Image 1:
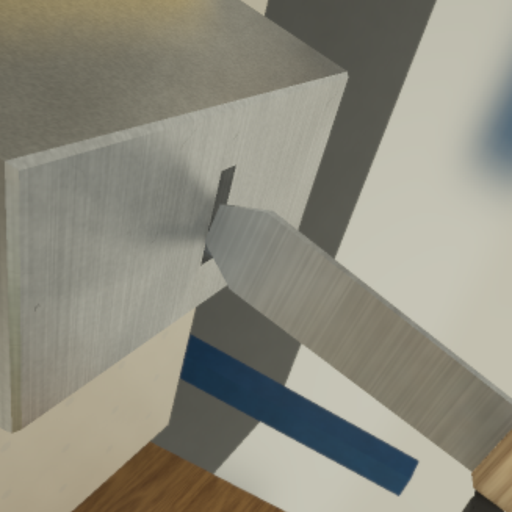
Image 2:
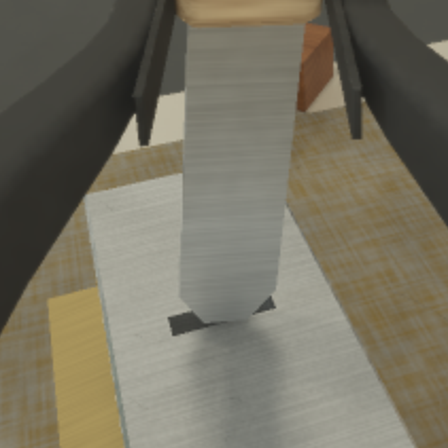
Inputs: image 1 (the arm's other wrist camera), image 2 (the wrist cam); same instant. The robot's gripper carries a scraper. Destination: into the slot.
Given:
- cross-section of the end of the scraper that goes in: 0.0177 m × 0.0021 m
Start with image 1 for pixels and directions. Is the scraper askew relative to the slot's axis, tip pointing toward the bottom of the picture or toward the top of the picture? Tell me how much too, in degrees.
7 degrees up

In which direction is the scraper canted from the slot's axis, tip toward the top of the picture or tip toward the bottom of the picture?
up

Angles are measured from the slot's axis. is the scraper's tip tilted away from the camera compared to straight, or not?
yes

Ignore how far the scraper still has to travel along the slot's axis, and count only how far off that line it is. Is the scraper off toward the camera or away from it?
toward

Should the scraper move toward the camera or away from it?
away

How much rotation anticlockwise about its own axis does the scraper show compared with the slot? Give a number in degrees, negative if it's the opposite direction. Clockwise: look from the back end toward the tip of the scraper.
-8

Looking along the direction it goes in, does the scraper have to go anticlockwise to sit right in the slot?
Yes

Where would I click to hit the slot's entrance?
(217, 217)

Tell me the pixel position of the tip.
(213, 223)

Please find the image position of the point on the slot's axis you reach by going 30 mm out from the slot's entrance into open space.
(361, 302)

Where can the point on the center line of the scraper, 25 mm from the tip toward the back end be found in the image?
(326, 309)

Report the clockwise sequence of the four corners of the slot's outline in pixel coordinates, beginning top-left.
(221, 171), (236, 164), (214, 257), (200, 265)

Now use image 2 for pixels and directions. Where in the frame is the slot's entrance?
(222, 312)

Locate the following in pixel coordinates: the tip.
(225, 319)

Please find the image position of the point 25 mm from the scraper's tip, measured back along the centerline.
(232, 220)

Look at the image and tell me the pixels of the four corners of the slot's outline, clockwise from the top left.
(167, 317), (268, 290), (276, 308), (172, 336)

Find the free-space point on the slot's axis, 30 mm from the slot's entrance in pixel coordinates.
(211, 184)

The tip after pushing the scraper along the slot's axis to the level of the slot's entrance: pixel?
(225, 321)

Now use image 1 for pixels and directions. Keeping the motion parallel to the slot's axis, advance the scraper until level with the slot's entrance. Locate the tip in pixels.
(210, 221)
